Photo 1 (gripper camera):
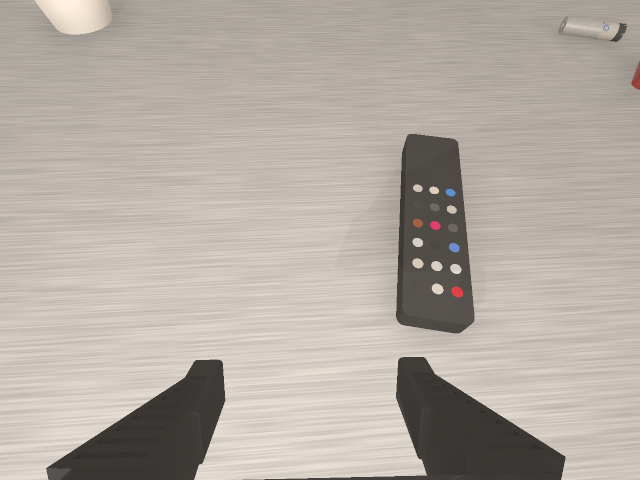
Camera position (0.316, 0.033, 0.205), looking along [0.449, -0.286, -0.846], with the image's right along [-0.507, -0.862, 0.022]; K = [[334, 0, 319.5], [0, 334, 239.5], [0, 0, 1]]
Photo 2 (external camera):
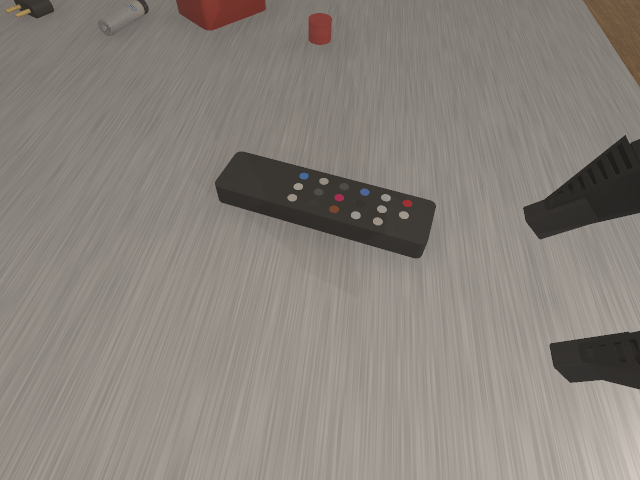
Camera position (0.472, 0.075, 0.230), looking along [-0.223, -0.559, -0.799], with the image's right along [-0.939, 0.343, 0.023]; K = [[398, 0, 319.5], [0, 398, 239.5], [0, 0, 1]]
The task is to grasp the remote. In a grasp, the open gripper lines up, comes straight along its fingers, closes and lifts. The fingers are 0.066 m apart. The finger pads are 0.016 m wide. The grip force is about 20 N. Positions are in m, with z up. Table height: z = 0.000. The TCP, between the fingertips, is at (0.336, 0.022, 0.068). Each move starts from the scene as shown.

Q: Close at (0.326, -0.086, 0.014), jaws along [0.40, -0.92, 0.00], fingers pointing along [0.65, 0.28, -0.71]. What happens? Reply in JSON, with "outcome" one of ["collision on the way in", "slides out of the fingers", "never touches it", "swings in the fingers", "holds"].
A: {"outcome": "slides out of the fingers"}

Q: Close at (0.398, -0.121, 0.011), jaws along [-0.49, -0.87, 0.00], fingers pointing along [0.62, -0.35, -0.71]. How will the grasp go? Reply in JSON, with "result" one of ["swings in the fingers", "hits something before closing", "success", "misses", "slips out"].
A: {"result": "success"}

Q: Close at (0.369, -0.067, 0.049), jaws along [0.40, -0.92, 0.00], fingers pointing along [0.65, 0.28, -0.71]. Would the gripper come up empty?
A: Yes.

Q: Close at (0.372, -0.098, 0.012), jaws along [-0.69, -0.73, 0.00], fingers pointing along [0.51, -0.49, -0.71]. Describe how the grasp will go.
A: It's held firmly, and lifts cleanly.

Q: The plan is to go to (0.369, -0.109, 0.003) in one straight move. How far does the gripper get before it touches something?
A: About 0.140 m

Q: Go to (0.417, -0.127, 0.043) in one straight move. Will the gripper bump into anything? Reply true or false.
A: false

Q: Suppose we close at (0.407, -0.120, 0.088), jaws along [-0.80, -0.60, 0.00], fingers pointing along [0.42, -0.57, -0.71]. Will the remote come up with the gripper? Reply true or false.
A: false

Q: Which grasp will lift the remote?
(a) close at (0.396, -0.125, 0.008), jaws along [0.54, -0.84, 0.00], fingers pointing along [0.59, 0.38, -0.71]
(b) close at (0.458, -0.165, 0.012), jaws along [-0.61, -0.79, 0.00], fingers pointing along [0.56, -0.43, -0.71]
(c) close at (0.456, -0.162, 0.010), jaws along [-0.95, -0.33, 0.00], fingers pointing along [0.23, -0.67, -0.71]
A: (b)

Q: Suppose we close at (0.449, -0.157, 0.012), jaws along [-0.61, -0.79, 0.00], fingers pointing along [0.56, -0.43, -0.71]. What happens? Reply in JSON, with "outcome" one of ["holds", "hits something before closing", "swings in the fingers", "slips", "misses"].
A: {"outcome": "holds"}

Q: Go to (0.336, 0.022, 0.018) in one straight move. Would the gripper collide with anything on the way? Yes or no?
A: No

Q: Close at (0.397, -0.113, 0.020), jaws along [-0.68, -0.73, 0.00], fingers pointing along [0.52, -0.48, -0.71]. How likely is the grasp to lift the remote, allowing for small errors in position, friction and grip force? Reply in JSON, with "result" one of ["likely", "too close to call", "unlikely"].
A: {"result": "too close to call"}
